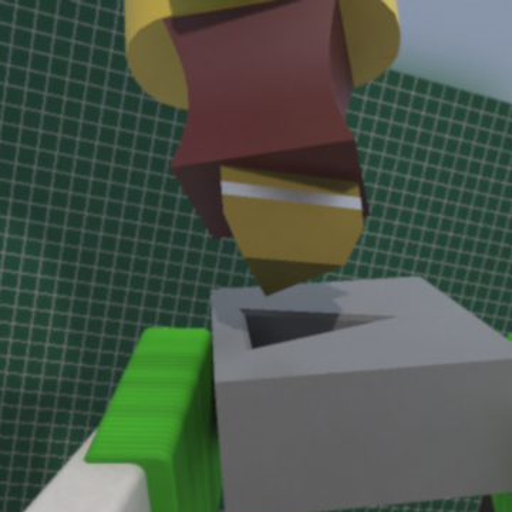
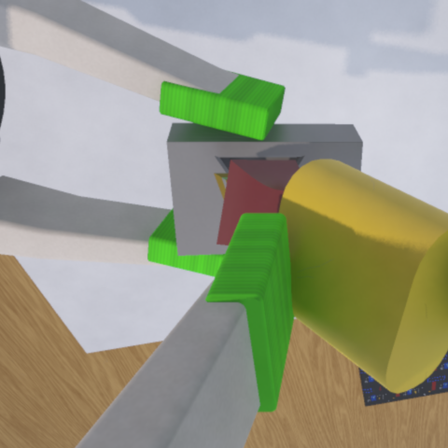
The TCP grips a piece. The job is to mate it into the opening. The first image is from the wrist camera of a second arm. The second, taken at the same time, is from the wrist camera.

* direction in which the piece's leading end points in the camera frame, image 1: [0.11, 0.95, -0.30]
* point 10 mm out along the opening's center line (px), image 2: (262, 194)
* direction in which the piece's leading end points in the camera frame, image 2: [-0.70, -0.40, 0.60]
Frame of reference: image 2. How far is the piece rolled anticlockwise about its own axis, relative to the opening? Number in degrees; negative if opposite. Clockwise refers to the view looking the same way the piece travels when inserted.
-13
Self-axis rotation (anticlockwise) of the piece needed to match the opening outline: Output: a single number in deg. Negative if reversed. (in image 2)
13
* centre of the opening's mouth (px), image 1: (295, 323)
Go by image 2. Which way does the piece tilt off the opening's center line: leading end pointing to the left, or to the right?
left
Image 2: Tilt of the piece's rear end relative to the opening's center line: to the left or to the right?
right
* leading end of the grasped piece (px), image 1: (284, 273)
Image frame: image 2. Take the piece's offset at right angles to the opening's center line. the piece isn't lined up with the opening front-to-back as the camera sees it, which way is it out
forward, toward the camera
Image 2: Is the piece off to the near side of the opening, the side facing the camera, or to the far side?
near
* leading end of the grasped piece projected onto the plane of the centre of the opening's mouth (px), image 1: (288, 337)
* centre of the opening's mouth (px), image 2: (260, 179)
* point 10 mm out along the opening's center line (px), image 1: (291, 248)
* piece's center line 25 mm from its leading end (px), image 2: (291, 222)
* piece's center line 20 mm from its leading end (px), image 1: (272, 131)
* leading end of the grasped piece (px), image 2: (232, 186)
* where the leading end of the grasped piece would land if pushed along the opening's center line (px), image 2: (232, 174)
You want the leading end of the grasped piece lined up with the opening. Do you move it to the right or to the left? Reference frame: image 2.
right
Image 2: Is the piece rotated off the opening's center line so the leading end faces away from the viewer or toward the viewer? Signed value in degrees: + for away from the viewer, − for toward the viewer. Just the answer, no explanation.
-1
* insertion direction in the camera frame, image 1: [0.03, 0.96, 0.27]
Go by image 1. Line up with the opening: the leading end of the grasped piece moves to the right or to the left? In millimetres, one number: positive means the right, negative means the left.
1
